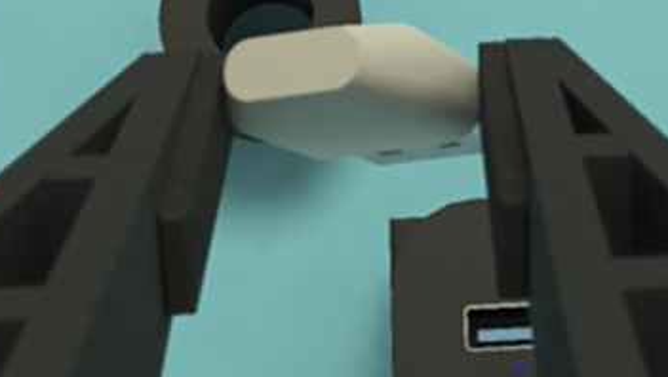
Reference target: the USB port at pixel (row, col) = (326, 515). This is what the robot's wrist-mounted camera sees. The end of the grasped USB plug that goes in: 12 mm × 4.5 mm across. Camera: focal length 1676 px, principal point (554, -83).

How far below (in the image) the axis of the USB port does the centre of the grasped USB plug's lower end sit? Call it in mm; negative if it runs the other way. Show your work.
Lower end at (442, 132), USB port at (515, 326)
Gap along the axis ≈ 79.9 mm
Pushed straight in, it lands at (438, 273)
Its miss has a component of 52.2 px up in the image
Scale that way ≈ 7.88 px/mm
Offset = 52.2 / 7.88 = 6.6 mm
Final answer: -6.6
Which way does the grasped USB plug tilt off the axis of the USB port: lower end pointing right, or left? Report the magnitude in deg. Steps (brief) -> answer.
Lower end at (442, 132)
20 mm back along its center line: (345, 88)
If it were straight, that would be at (444, 70)
The difference has a component of 99.0 px left
At about 13.55 px/mm, that's 99.0 / 13.55 = 7.3 mm
Its upper end leans asin(7.3 / 20) = 21° that way, so its lower end points right
Final answer: 21 degrees right
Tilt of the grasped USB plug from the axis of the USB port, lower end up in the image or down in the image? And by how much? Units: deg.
3 degrees up
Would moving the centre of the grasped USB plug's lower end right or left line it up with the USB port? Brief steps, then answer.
Lower end at (442, 132), USB port at (515, 326)
Gap along the axis ≈ 79.9 mm
Pushed straight in, it lands at (438, 273)
Its miss has a component of 78.4 px left
Scale that way ≈ 7.75 px/mm
Offset = 78.4 / 7.75 = 10.1 mm
Final answer: Right
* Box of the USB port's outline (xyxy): [466, 303, 565, 348]
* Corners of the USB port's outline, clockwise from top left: (466, 308), (563, 303), (565, 343), (467, 348)
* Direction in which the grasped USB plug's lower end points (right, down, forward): [0.30, 0.28, 0.91]
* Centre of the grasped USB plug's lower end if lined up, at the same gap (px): (561, 211)
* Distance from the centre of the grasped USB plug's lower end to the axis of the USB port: 12.1 mm
